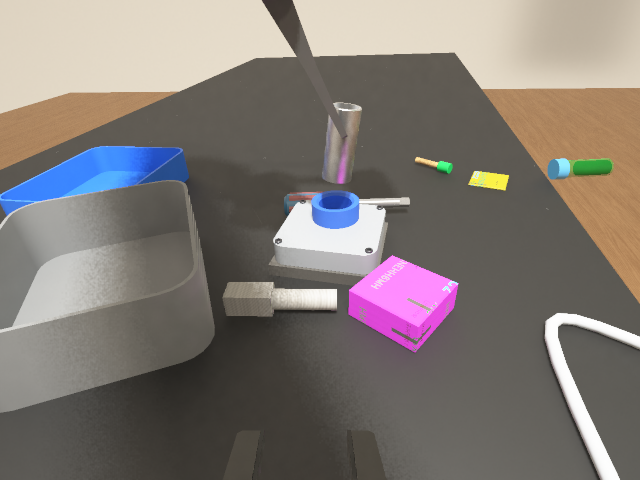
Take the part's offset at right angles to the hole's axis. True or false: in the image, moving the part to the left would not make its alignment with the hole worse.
True

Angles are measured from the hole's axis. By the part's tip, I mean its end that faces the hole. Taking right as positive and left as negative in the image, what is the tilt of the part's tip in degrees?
-8°

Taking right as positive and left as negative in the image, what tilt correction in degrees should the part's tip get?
8°

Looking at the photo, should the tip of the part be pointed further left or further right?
It should be pointed further right.
